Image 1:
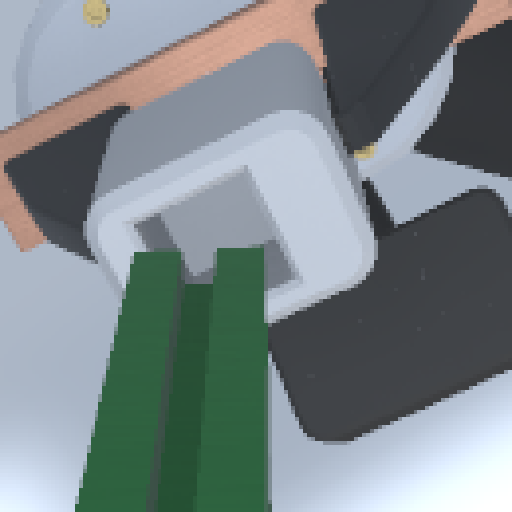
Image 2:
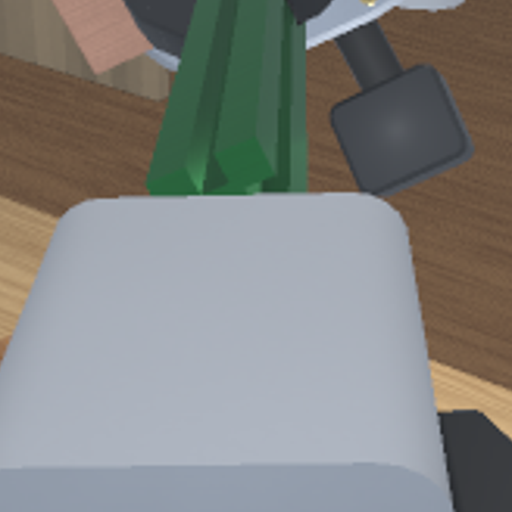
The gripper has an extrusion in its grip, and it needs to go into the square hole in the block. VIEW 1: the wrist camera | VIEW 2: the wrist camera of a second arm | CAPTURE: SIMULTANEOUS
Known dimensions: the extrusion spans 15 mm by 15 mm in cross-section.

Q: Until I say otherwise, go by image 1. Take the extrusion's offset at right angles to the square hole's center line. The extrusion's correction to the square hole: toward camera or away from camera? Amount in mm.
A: Away from camera, 2 mm.

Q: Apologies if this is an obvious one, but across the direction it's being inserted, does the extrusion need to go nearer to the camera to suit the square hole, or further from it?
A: further

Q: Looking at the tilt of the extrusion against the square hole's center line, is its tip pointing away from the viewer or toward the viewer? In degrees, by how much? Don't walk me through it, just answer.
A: 1° away

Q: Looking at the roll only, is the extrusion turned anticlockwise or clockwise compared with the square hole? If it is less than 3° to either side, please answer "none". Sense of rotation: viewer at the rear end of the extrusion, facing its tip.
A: clockwise

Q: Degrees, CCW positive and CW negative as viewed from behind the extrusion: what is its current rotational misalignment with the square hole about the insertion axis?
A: -23°

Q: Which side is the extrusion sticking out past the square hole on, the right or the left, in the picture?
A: left

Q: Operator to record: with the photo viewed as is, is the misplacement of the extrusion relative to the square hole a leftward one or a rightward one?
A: Leftward
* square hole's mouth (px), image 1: (214, 254)
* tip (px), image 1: (202, 310)
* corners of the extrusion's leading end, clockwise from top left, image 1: (133, 251), (264, 246), (268, 366), (144, 371)
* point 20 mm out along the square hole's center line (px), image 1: (212, 312)
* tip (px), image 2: (227, 211)
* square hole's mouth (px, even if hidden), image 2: (211, 299)
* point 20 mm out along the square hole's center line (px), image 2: (223, 211)
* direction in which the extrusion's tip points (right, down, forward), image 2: [-0.02, 0.52, -0.85]
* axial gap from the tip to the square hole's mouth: 25 mm
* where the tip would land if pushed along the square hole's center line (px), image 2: (213, 318)
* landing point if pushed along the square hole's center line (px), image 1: (207, 238)

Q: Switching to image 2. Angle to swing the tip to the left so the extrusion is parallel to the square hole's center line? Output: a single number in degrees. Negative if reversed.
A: 0
